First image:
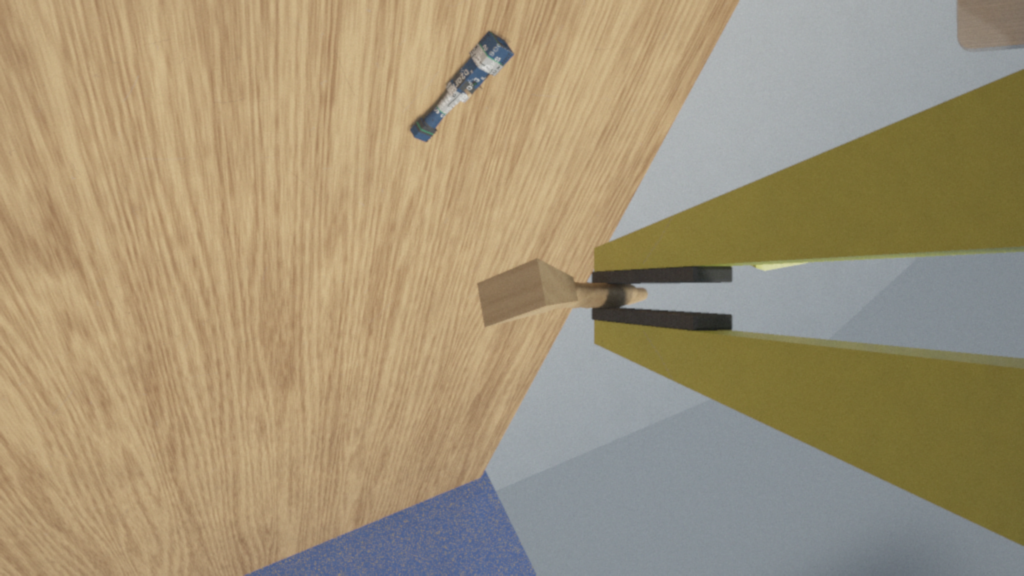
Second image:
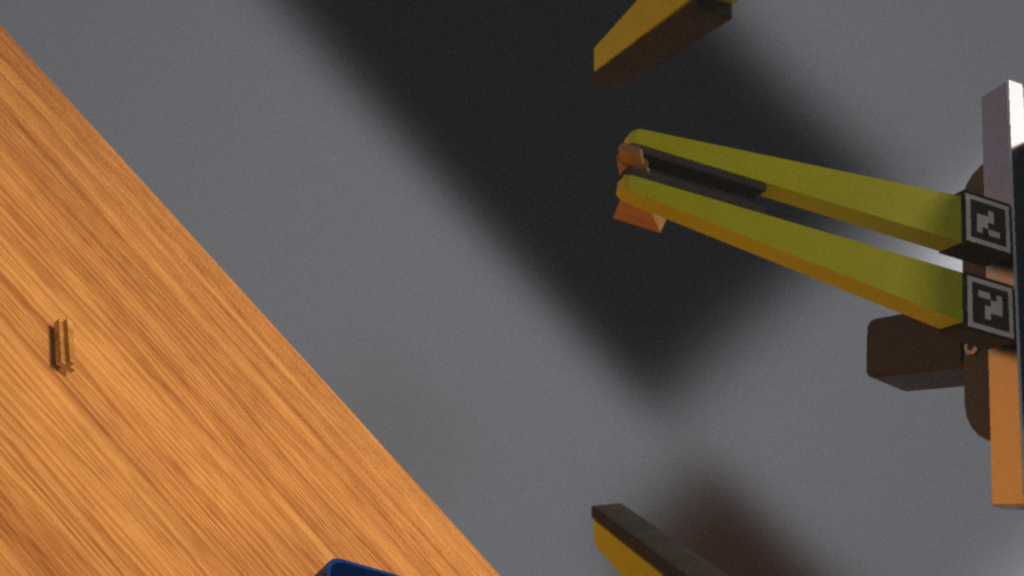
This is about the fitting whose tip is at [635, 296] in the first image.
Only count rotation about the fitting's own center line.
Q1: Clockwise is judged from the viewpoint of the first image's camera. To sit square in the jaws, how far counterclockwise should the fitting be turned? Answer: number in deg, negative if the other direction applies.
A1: -16
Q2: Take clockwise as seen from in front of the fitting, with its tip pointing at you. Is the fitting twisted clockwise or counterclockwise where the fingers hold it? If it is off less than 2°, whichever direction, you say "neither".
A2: clockwise
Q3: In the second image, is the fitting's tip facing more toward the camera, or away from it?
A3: toward
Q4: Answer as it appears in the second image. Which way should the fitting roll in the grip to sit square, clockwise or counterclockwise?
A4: counterclockwise
